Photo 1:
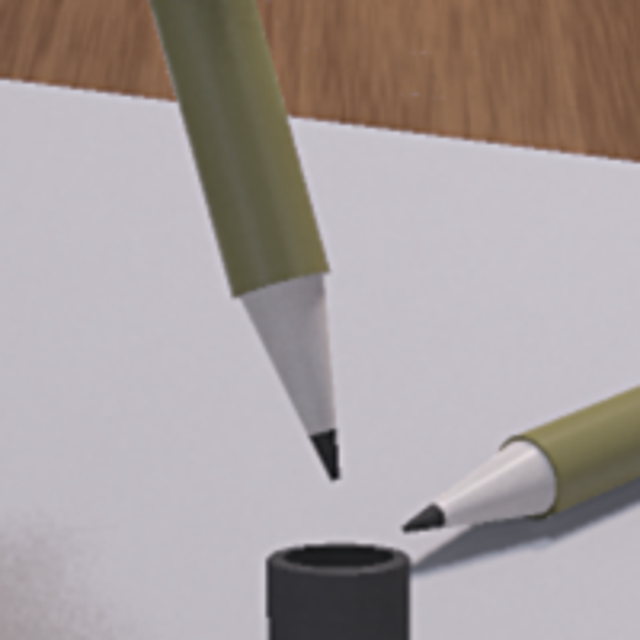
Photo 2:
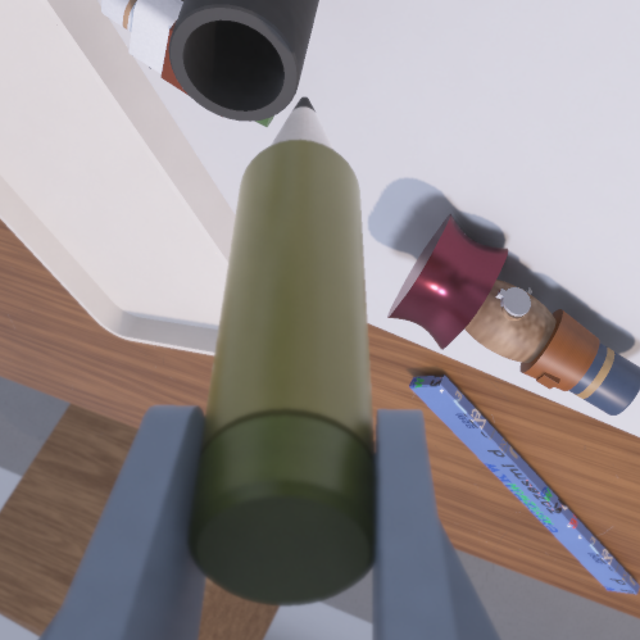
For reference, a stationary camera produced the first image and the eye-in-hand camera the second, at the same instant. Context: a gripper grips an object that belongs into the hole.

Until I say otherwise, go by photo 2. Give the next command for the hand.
Tilt the object's rear end 3° to the left and 18° away from the viewer, pivoting on its leading end. Shift the object 13.6 mm to the left and 6.7 mm away from the viewer. Then slide it straight in.
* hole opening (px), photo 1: (338, 556)
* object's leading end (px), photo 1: (335, 480)
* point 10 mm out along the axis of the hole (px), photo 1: (338, 498)
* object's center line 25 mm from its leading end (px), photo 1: (297, 341)
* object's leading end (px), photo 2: (304, 101)
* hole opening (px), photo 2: (233, 68)
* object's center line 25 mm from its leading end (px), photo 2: (301, 167)
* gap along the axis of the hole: 10.2 mm
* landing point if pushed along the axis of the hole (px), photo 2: (313, 63)
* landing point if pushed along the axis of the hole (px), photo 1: (336, 538)
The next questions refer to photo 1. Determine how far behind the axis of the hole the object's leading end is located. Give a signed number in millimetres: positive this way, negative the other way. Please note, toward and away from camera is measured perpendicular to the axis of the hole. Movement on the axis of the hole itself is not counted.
15.2
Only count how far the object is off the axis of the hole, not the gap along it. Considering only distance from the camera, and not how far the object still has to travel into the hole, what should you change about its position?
Move it closer to the camera
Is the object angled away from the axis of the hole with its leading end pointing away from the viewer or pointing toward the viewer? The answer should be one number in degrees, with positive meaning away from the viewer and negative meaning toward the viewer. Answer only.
-11
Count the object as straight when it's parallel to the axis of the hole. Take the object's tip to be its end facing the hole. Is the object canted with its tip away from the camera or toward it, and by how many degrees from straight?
Tip toward the camera, 11°
